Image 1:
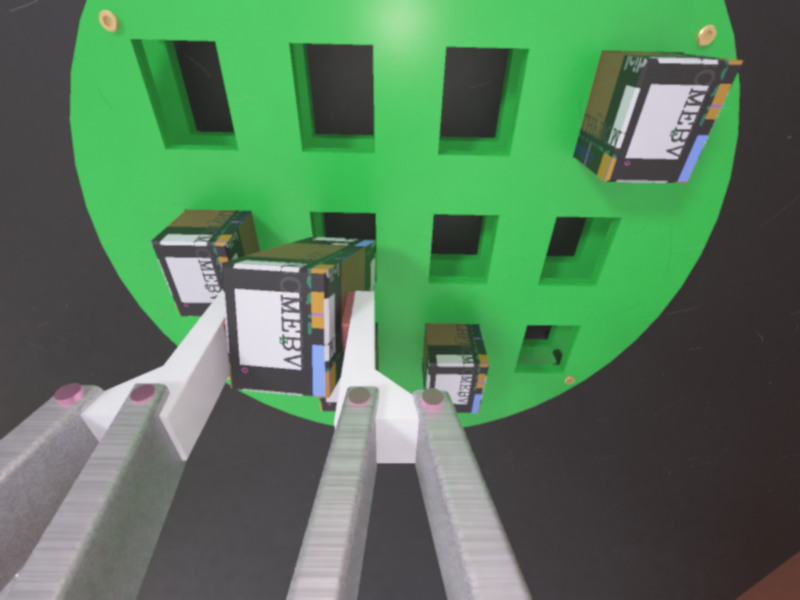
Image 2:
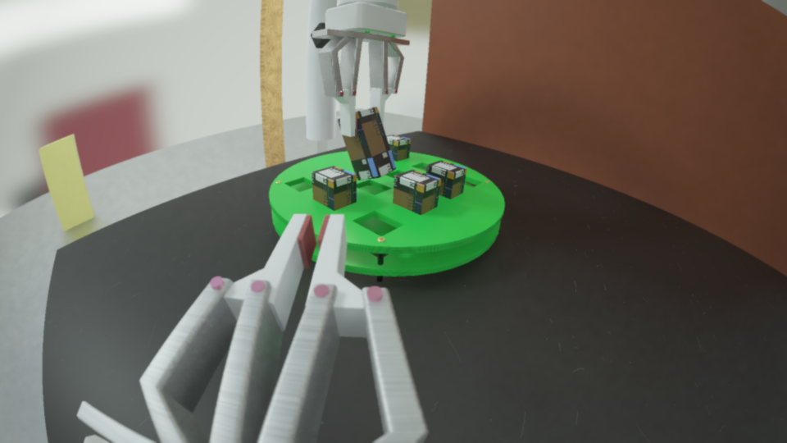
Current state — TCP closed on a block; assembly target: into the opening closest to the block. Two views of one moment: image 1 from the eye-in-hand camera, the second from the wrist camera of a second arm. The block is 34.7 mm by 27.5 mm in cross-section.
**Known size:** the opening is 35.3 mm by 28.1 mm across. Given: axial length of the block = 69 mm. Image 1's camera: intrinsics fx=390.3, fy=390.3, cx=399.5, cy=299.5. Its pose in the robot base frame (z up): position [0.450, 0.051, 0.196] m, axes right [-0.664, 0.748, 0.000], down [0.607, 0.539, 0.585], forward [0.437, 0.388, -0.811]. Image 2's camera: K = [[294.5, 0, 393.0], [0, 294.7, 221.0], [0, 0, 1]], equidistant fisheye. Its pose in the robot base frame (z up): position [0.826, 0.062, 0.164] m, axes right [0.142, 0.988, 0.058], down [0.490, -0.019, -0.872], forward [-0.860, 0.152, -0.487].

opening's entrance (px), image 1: (345, 249)
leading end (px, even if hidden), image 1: (342, 279)
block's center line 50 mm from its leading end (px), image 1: (302, 312)
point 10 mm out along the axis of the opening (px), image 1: (342, 260)
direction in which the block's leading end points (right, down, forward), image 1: [0.11, -0.25, 0.96]
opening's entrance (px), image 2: (372, 186)
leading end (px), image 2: (376, 175)
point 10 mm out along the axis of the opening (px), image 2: (372, 178)
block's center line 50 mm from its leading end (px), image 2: (362, 130)
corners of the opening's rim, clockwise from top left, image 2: (351, 185), (369, 179), (392, 188), (374, 195)
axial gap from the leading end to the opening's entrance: 15 mm
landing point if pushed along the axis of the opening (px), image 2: (376, 188)
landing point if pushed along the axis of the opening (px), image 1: (346, 261)
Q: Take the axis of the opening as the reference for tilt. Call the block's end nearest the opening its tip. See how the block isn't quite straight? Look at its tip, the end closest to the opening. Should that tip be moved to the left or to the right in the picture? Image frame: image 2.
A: Left
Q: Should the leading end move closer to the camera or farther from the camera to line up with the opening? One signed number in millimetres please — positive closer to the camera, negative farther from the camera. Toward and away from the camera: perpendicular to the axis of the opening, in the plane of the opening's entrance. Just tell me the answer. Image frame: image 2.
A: -4
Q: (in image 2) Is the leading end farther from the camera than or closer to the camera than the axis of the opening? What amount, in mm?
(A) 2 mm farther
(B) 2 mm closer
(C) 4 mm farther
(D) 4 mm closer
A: D
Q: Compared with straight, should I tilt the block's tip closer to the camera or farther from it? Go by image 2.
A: Farther from the camera.
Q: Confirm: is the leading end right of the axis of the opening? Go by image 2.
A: yes
